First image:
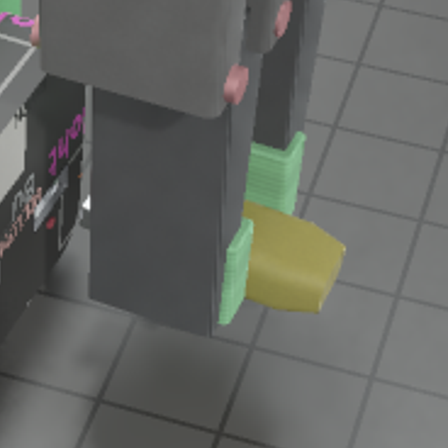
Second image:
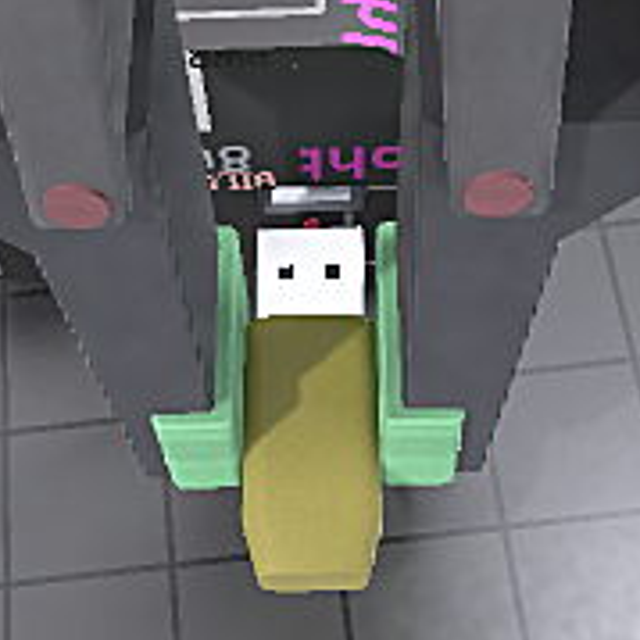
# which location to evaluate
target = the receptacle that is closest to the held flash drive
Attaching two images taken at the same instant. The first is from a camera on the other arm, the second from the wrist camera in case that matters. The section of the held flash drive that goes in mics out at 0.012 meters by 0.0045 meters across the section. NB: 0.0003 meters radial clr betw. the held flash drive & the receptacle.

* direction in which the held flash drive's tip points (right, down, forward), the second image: [0.00, -0.93, 0.37]
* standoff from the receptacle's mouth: 8 mm
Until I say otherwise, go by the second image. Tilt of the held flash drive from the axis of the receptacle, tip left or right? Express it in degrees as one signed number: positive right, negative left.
0
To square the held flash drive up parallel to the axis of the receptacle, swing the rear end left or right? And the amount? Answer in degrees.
0°
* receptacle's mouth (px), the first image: (50, 197)
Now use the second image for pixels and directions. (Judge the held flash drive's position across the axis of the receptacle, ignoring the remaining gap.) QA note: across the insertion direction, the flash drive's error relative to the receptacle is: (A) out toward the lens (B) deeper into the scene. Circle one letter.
A
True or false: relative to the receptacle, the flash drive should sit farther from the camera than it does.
True
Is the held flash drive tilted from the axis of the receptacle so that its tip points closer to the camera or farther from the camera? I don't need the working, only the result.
closer
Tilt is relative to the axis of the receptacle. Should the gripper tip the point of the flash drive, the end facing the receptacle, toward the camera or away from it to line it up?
Away from it
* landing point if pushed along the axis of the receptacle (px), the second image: (309, 180)
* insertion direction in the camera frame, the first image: [-0.89, -0.35, 0.28]
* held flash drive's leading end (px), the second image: (309, 237)
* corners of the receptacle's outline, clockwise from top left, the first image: (67, 163), (66, 186), (34, 232), (34, 209)
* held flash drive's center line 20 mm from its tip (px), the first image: (209, 235)
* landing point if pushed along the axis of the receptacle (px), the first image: (51, 179)
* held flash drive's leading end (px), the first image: (95, 194)
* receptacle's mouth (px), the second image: (311, 199)
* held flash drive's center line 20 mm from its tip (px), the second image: (311, 398)
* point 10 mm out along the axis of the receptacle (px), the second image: (311, 271)
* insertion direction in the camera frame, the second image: [0.01, -0.91, 0.41]
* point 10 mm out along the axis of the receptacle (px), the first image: (106, 216)
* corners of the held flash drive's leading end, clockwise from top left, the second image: (256, 228), (362, 225), (362, 245), (259, 248)
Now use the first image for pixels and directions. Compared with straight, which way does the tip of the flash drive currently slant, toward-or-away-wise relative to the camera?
Toward the camera
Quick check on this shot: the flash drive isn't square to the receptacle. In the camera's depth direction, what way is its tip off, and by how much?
Toward the camera, 2°
